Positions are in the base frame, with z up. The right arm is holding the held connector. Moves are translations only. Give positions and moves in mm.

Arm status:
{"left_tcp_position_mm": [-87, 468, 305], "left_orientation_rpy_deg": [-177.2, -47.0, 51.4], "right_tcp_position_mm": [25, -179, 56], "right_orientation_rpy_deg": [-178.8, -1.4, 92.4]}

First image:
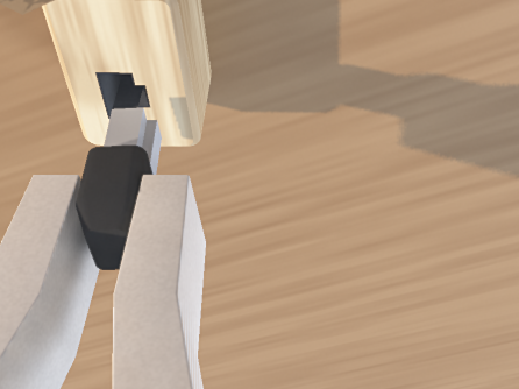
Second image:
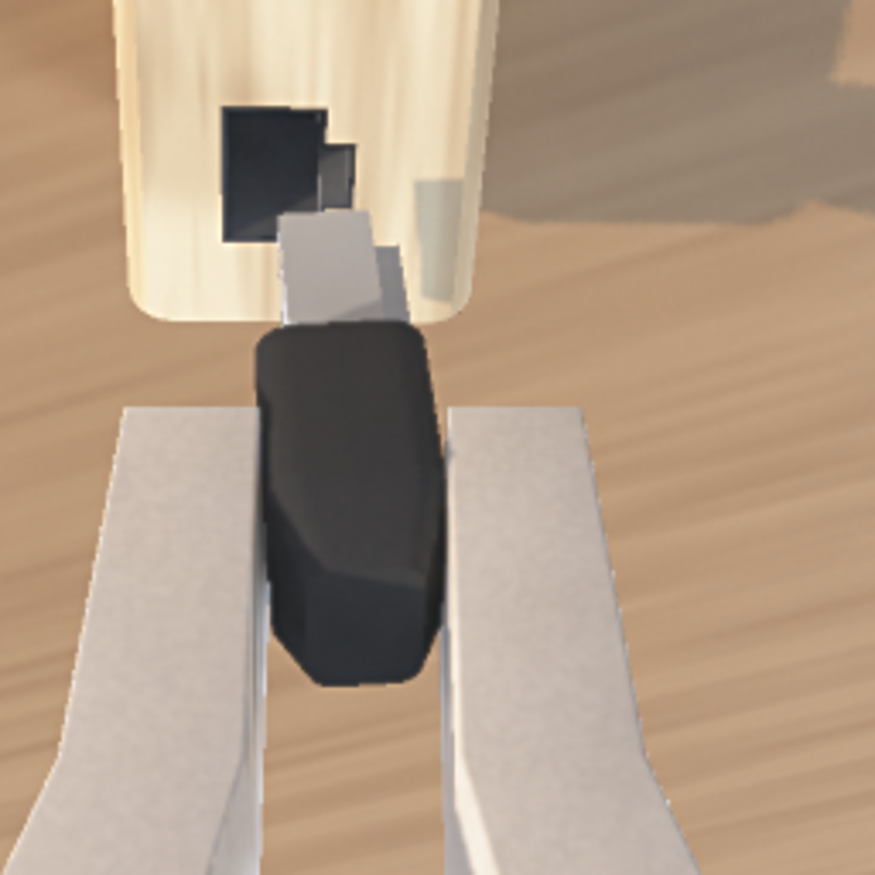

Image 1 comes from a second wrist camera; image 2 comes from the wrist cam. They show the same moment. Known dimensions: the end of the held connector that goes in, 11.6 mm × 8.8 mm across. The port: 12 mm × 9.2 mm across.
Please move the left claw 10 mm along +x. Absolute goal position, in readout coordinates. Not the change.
[-77, 468, 305]
